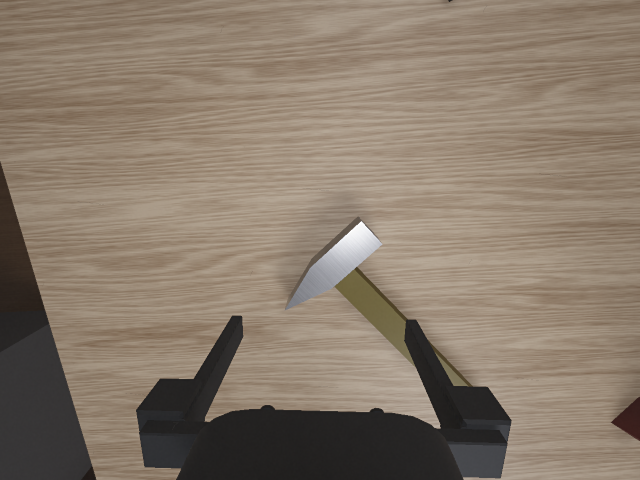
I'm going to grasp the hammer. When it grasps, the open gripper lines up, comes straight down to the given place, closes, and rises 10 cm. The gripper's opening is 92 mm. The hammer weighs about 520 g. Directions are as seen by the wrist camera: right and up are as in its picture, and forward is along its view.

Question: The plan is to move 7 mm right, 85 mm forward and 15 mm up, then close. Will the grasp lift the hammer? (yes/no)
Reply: no

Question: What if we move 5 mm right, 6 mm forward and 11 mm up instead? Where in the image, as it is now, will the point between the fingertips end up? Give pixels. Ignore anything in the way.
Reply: (332, 307)

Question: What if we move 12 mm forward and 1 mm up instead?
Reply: (323, 321)
